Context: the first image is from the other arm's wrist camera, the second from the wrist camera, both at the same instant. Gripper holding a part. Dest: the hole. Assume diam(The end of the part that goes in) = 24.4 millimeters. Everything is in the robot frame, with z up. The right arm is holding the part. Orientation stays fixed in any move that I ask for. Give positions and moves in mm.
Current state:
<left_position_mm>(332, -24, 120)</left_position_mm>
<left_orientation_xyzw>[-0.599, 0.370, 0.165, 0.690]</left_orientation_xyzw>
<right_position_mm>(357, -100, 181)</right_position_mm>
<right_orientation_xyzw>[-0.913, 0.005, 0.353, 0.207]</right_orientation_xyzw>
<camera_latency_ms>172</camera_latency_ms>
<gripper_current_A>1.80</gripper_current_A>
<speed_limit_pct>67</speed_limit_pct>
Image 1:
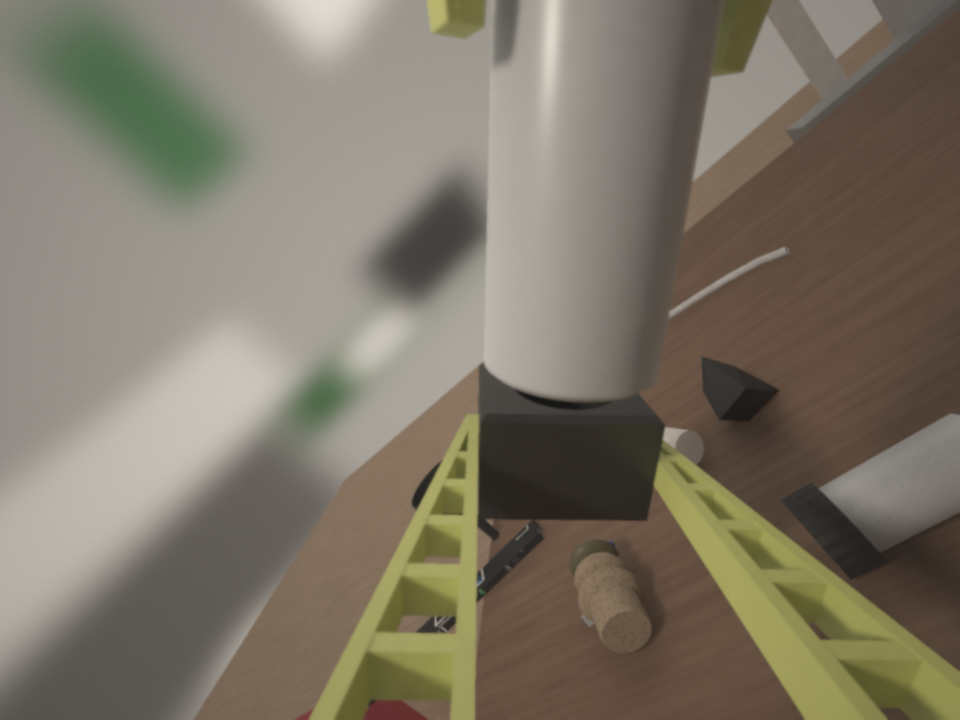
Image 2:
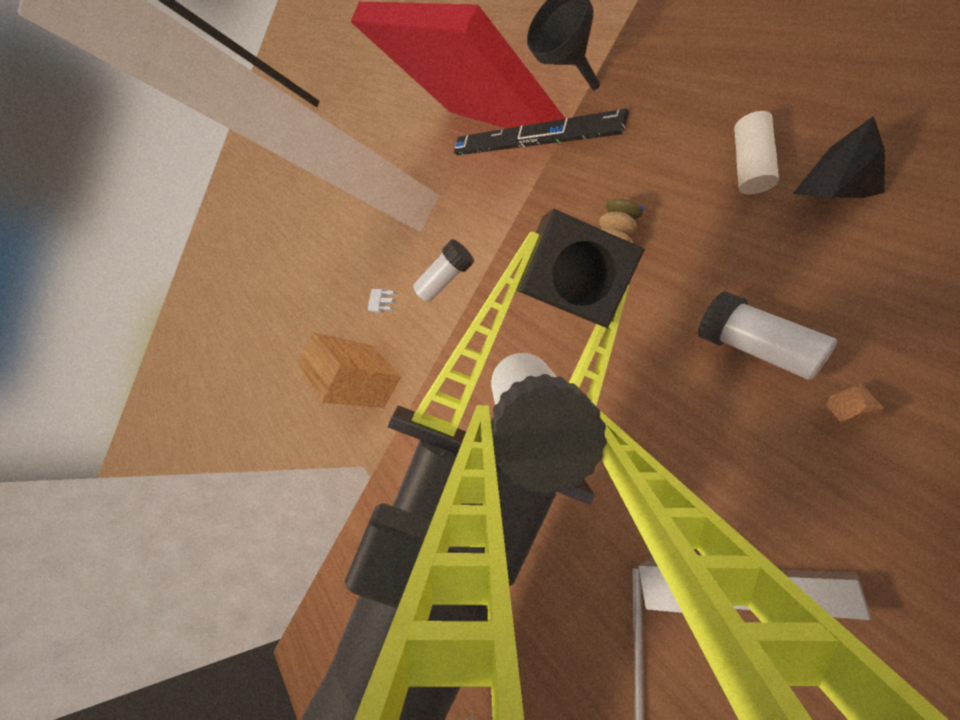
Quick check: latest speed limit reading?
67%

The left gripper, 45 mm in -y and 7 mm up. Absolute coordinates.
(332, -69, 127)
